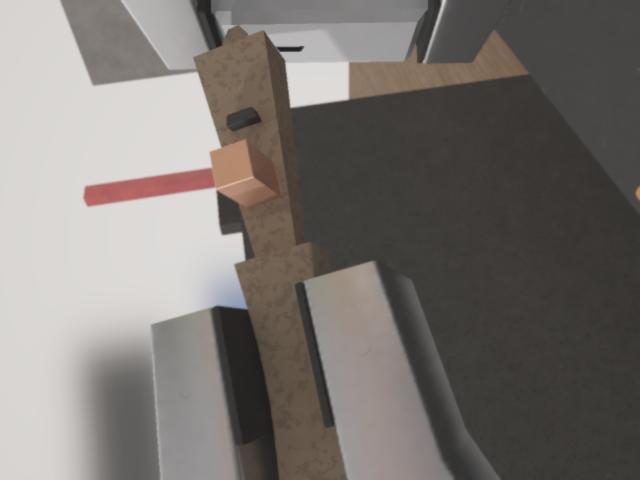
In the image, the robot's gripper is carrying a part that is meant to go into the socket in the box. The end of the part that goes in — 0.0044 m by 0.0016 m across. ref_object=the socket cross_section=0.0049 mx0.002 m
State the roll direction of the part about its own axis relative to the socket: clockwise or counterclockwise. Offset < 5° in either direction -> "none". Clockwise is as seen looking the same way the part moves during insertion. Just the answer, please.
Counterclockwise
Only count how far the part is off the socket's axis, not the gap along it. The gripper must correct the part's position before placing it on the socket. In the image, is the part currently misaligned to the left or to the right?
To the left
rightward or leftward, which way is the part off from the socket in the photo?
leftward
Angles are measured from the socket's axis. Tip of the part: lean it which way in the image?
Right
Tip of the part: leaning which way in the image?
Left
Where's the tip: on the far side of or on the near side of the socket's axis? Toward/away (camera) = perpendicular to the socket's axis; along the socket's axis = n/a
Near side
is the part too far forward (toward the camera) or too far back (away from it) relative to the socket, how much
too far forward, 11 mm
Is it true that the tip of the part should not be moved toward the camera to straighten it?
No
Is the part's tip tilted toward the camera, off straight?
No.
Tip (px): [234, 28]
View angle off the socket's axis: 64°
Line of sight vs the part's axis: 55°
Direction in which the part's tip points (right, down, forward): [-0.22, -0.95, 0.24]
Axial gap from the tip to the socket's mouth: 2 mm
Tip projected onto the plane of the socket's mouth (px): [234, 17]
